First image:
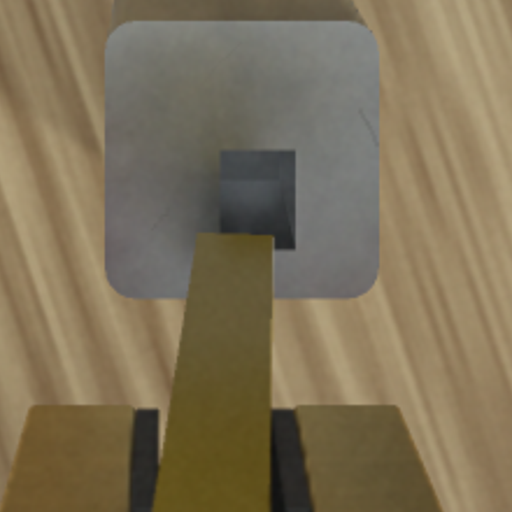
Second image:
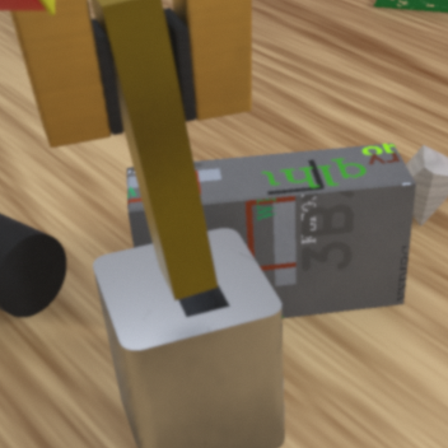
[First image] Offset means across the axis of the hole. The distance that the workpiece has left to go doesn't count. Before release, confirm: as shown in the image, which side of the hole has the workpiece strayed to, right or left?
Left
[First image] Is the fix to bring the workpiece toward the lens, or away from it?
Toward the lens, 5.4 mm.
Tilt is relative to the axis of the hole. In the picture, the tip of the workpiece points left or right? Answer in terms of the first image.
right
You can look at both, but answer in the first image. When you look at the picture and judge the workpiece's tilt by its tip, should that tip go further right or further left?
The tip should go further left.
